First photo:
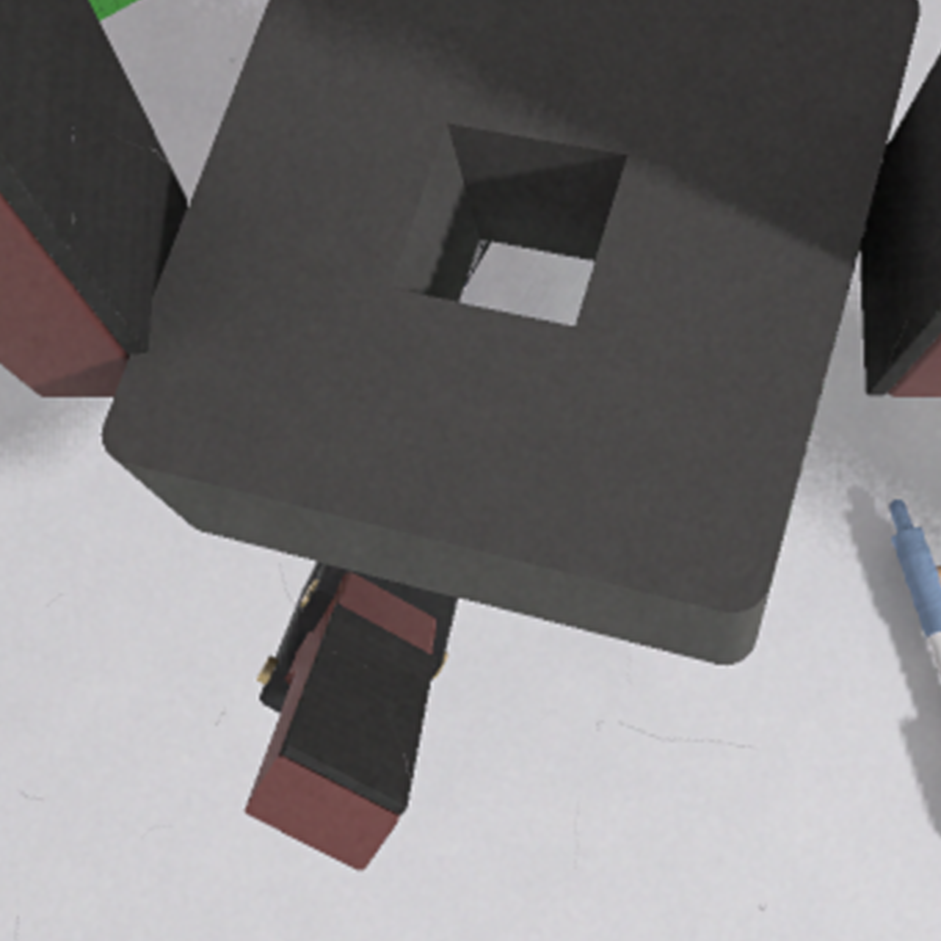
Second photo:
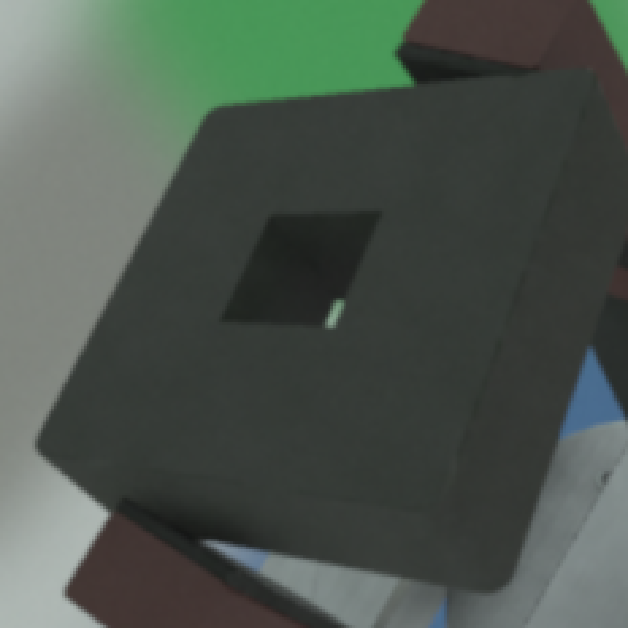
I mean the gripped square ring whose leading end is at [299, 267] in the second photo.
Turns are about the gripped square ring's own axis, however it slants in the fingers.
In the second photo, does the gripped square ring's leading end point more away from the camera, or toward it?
toward
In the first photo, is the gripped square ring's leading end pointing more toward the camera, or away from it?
away
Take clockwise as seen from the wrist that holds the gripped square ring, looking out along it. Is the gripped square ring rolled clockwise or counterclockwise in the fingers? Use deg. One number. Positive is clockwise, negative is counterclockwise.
17
